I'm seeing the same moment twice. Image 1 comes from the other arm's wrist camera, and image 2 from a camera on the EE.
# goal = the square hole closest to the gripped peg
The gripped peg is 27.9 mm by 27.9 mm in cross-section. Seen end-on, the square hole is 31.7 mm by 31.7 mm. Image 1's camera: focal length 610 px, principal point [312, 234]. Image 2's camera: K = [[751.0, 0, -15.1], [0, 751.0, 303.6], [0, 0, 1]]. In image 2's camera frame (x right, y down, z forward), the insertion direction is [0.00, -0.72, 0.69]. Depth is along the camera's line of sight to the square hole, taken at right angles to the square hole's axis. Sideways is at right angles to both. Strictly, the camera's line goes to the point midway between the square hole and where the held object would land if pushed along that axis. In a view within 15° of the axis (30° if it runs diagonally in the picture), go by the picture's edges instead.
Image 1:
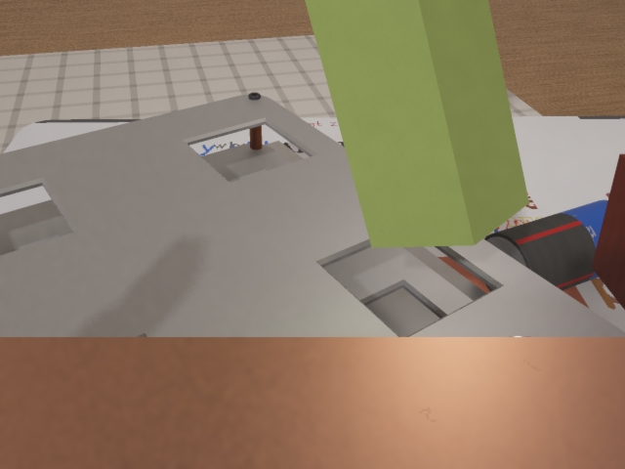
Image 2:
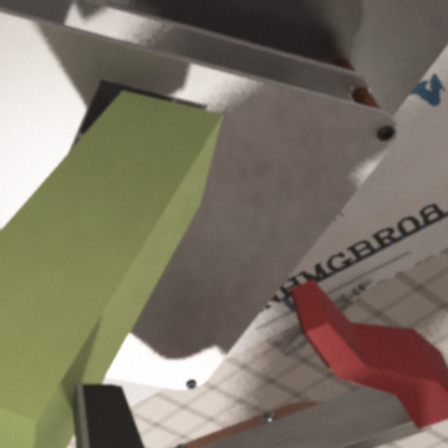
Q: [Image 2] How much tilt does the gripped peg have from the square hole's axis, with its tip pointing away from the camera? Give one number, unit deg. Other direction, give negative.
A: 16

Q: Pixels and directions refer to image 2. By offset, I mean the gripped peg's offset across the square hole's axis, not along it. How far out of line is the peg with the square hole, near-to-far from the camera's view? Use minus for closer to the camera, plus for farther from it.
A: -4 mm

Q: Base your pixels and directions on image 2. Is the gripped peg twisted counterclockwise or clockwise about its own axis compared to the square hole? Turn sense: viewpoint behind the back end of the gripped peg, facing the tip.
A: counterclockwise

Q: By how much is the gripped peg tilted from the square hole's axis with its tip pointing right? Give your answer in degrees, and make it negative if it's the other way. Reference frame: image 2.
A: 23

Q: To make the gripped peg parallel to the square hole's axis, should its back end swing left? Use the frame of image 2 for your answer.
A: no
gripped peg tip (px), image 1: [450, 225]
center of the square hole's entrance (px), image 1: [407, 273]
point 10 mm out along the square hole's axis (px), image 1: [412, 241]
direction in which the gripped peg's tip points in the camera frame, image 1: [0.27, 0.93, 0.23]
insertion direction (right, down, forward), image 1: [-0.02, 0.81, 0.59]
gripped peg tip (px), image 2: [162, 148]
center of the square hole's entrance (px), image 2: [131, 139]
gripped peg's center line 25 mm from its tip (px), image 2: [133, 190]
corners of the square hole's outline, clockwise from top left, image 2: [101, 81], [203, 107], [157, 191], [63, 169]
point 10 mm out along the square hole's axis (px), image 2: [135, 159]
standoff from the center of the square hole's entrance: 14 mm
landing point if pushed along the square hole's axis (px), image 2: [154, 120]
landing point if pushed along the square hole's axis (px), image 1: [441, 270]
